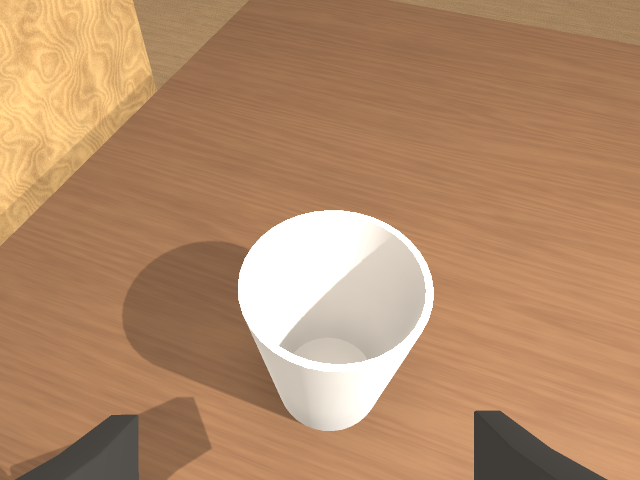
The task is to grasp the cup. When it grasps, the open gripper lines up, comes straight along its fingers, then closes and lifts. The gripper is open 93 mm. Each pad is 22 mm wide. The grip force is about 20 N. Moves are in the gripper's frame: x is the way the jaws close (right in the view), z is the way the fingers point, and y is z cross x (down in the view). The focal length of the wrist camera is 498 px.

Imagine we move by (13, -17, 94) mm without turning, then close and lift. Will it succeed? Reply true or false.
true
